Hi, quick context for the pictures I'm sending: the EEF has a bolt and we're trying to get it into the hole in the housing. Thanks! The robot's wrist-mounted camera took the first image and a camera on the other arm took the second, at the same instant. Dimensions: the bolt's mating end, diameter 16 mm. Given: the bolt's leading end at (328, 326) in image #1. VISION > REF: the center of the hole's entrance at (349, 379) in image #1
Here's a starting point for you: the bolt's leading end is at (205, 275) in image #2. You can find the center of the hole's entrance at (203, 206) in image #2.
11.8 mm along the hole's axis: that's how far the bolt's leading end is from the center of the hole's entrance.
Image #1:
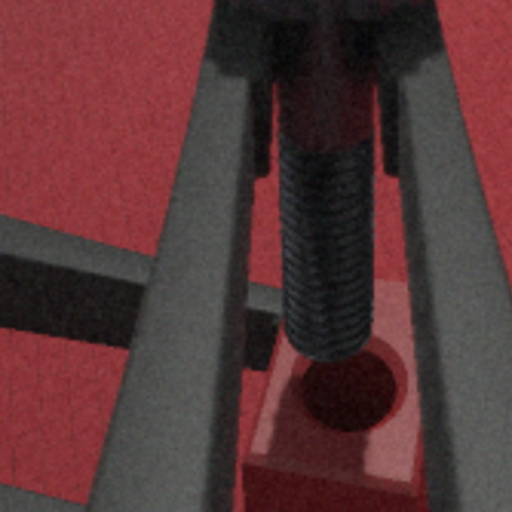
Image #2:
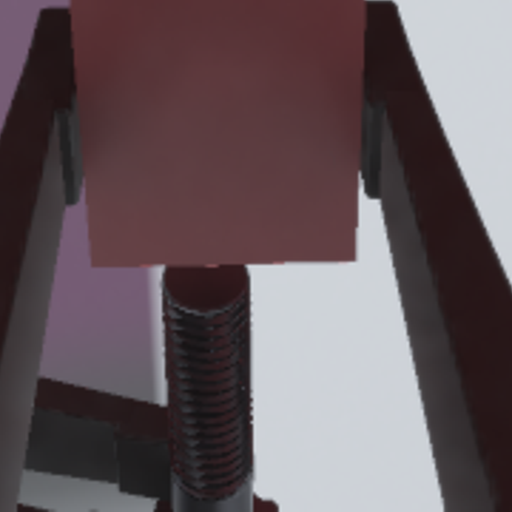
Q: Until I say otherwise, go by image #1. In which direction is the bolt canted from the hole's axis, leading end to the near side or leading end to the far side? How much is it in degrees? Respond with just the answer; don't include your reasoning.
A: 0°
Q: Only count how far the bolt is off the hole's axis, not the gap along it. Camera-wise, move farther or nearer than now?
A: Nearer
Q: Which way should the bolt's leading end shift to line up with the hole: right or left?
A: Right
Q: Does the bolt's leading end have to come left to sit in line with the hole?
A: No
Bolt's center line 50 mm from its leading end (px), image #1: (325, 92)
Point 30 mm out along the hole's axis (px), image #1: (348, 250)
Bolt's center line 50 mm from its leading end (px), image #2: (211, 479)
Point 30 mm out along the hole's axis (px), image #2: (207, 337)
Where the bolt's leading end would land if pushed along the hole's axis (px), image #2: (203, 221)
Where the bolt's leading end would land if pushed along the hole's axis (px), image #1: (329, 375)
